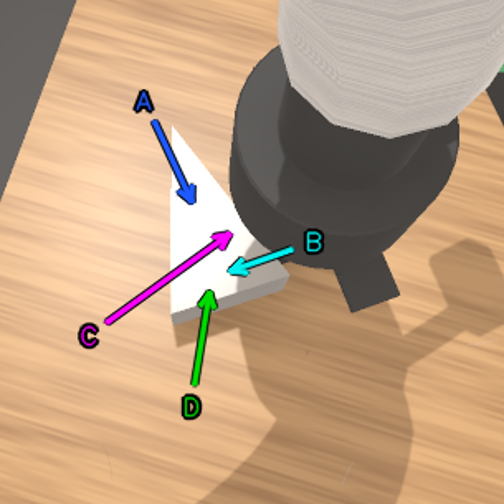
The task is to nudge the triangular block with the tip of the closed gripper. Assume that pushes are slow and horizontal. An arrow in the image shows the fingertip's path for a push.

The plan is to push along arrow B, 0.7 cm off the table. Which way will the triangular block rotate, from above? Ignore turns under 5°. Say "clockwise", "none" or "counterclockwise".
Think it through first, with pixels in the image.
The push goes from (291, 249) to (231, 270).
In the image, it goes mostly left.
The center of mass is at (209, 245). Projected to the push's height, it's at (209, 250).
The push's line passes below the center of mass.
Pushing left, below the center of mass, turns it clockwise.
Answer: clockwise
